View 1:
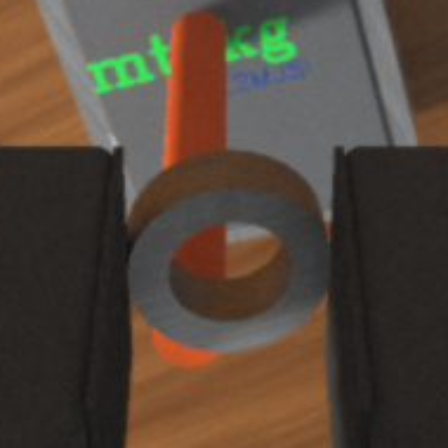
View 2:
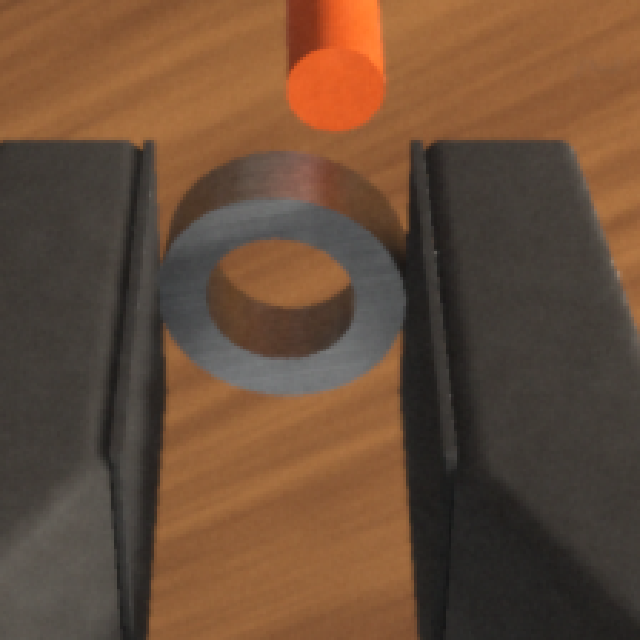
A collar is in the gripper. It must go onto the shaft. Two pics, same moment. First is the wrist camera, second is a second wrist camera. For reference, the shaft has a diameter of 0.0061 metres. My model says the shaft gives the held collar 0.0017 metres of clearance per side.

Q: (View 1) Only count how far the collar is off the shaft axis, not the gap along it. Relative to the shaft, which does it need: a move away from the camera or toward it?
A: away

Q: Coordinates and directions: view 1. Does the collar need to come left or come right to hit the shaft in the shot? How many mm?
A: Left, 2.7 mm

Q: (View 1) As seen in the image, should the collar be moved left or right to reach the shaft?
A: Left

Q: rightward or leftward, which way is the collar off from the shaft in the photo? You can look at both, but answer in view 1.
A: rightward

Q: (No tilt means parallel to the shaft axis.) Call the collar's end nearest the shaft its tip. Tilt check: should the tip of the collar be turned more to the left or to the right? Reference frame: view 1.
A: right

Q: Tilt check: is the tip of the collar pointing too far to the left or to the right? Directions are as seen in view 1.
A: left

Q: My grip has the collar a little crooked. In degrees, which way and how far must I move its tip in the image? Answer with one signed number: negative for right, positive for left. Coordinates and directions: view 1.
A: -5°
